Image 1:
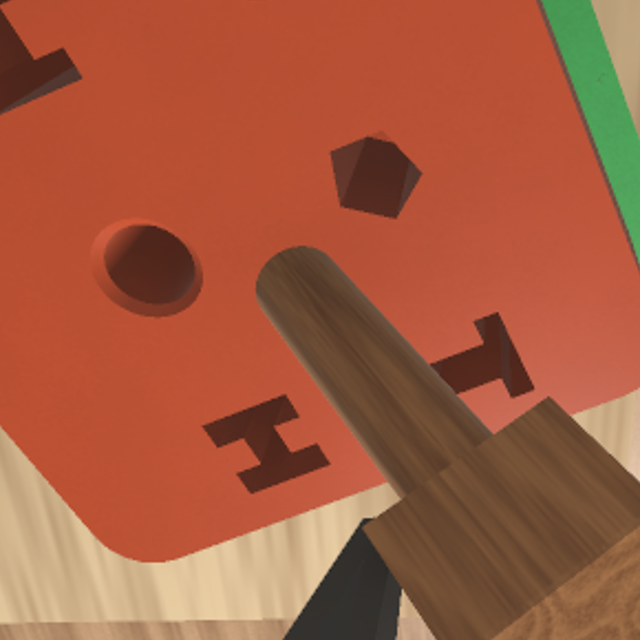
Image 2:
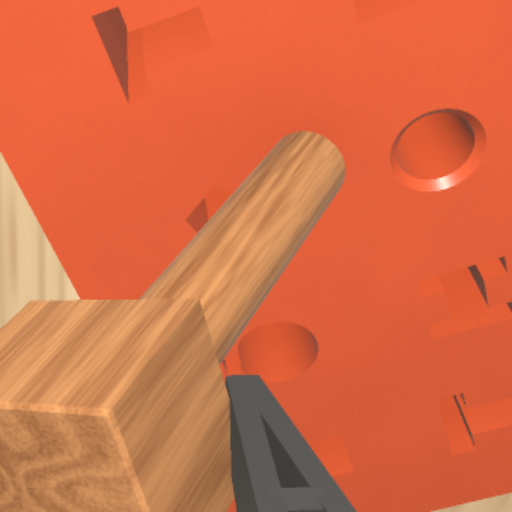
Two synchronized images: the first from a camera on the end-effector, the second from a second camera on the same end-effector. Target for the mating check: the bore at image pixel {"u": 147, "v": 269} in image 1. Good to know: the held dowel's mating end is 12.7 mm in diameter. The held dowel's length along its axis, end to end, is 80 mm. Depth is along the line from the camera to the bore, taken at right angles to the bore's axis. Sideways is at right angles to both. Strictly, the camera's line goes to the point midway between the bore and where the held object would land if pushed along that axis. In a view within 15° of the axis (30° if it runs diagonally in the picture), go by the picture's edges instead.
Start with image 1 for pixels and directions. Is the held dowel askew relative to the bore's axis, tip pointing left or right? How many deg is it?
left, 25°
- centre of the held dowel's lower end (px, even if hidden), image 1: (296,284)
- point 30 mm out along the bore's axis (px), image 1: (73,367)
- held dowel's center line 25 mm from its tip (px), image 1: (361,362)
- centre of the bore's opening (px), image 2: (438,151)
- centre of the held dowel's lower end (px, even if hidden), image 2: (308,165)
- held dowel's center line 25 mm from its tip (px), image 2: (254,235)
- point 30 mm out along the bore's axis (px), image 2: (497,256)
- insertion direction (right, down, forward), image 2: [-0.02, -0.60, 0.80]
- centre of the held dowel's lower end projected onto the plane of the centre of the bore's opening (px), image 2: (303,148)
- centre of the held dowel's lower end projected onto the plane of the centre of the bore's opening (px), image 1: (303,268)
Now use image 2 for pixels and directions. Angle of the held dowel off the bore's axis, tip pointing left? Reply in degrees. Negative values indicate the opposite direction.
-23
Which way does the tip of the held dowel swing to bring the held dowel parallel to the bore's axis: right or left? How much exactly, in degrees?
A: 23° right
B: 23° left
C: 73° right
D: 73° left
B
